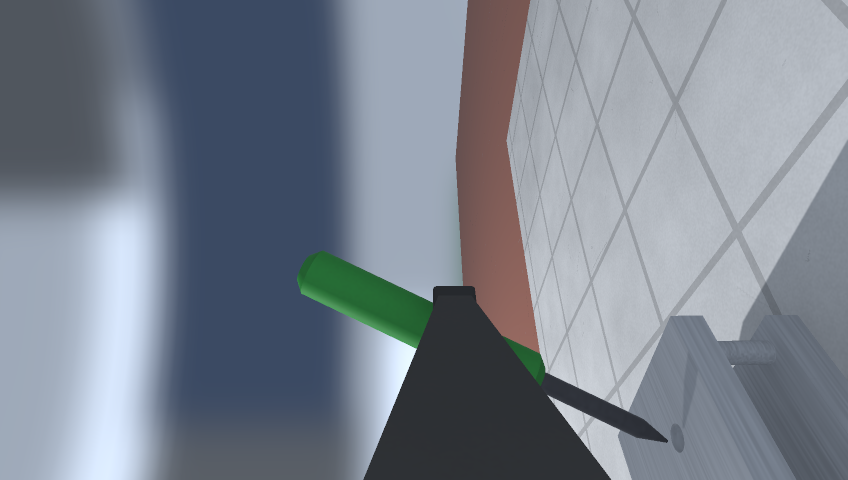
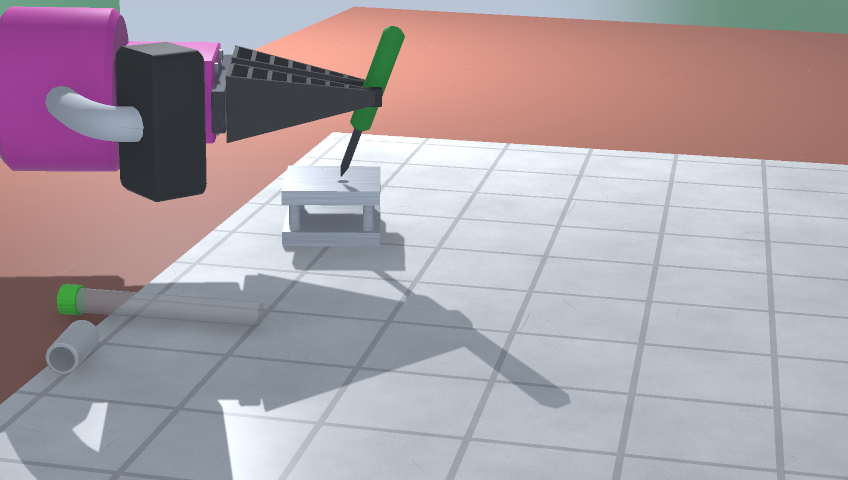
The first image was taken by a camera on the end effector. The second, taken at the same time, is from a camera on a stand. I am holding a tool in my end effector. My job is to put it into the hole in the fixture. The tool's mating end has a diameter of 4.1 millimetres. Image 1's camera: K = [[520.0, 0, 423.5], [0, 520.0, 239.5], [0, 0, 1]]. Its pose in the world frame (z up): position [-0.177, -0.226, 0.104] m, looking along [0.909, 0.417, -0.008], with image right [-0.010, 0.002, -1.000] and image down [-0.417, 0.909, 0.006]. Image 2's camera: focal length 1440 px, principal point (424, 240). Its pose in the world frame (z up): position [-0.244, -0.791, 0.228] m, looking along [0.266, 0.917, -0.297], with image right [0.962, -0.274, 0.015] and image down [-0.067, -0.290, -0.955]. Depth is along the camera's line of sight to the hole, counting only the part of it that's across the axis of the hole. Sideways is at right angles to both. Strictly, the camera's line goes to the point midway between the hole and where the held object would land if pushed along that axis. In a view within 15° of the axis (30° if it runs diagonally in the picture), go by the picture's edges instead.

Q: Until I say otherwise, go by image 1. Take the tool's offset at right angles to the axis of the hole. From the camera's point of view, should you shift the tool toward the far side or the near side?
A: The far side
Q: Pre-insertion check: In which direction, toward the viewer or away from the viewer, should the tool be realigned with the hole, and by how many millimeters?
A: Away from the viewer, 1.0 mm
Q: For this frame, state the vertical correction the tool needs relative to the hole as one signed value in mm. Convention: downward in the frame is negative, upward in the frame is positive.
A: +0.6 mm
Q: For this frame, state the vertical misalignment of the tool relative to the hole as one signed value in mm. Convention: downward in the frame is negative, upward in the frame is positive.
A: -0.6 mm
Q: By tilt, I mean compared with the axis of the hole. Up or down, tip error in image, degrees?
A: Down 25°
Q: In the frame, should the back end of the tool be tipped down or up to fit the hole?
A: down
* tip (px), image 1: (667, 441)
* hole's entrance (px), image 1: (677, 437)
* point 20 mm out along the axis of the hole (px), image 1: (580, 438)
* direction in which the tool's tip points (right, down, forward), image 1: [0.90, 0.43, -0.03]
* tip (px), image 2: (340, 176)
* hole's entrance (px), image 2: (343, 181)
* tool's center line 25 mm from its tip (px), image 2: (356, 133)
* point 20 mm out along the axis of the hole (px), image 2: (343, 140)
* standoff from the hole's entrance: 2.6 mm
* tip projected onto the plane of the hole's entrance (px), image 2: (340, 181)
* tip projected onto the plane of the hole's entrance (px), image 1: (680, 441)
